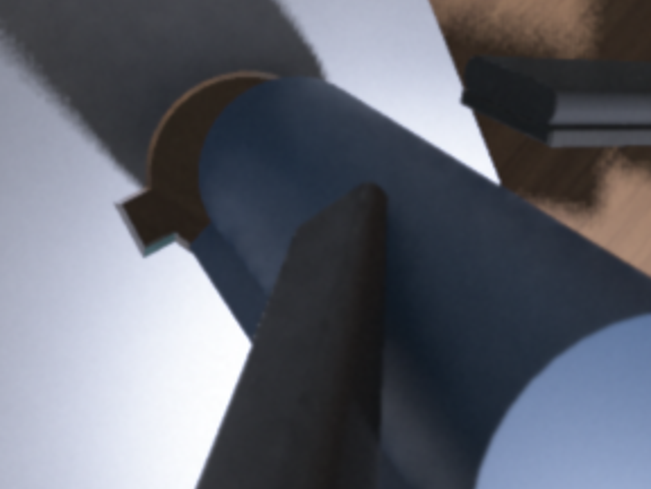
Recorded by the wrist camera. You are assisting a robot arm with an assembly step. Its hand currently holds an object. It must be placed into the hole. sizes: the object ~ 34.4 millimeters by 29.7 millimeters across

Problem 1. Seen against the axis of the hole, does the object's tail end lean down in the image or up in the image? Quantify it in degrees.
0 degrees

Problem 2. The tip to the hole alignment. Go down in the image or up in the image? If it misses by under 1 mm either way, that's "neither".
Down

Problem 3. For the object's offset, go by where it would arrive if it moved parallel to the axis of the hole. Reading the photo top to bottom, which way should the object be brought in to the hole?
Toward the bottom

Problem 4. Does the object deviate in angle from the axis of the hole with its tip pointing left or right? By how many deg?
0 degrees

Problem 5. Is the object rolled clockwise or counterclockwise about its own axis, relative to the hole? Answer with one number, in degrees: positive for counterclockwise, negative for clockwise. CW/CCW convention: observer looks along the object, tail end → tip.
20

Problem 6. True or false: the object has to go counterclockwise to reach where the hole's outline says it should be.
False.
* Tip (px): [293, 170]
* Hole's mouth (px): [246, 170]
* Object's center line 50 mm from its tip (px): [405, 272]
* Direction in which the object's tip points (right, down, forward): [-0.37, -0.26, 0.89]
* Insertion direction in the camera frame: [-0.37, -0.26, 0.89]
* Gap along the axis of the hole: 10.3 mm
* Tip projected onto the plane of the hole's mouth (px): [276, 154]
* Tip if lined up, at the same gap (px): [262, 186]
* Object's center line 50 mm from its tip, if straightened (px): [405, 272]
